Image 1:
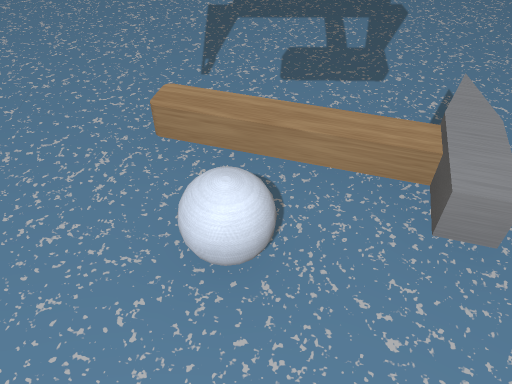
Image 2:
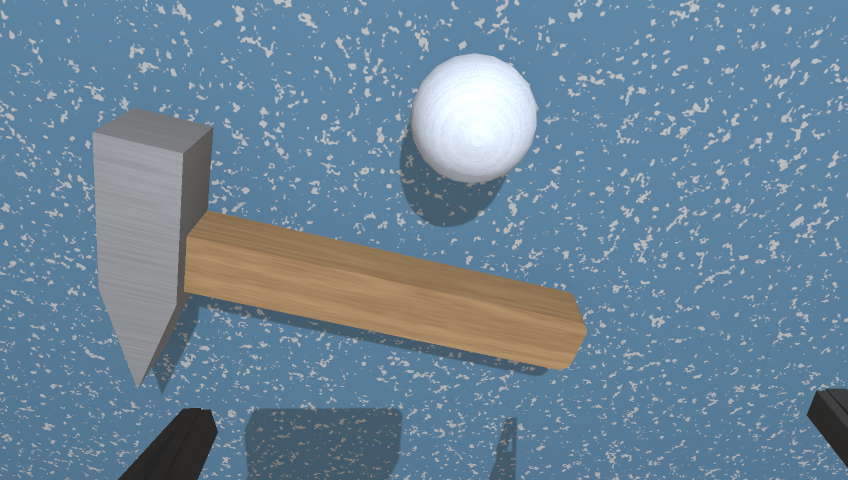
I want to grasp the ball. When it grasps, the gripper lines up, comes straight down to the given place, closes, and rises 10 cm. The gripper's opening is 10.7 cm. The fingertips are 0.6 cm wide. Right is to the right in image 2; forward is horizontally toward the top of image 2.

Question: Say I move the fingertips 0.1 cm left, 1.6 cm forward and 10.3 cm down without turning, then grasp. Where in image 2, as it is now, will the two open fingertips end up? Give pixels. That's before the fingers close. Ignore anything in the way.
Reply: [308, 146] and [632, 130]

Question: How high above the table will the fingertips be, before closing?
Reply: 3.8 cm

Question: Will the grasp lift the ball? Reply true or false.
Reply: false
